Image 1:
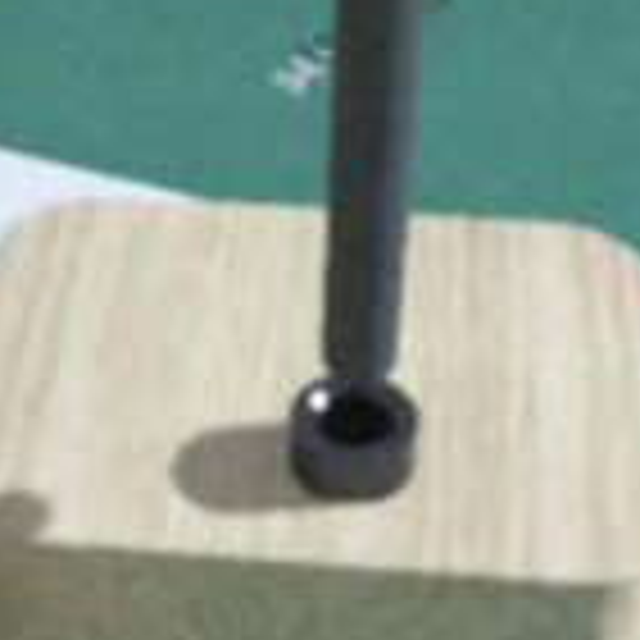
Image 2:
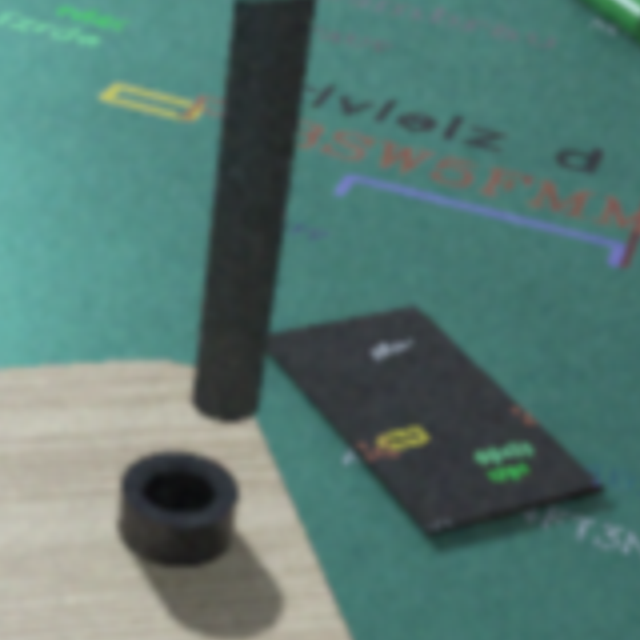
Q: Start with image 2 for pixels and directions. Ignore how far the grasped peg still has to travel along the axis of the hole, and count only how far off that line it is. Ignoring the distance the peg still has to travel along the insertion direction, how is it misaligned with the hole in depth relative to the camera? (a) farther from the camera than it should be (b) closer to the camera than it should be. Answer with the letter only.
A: a
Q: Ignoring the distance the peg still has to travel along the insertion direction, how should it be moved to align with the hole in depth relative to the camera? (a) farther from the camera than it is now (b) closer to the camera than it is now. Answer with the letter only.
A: b
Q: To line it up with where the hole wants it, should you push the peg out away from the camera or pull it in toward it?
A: Pull in
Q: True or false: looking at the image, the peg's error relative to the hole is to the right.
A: True
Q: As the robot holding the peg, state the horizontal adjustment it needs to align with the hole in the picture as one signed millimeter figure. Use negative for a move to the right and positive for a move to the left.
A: +3 mm
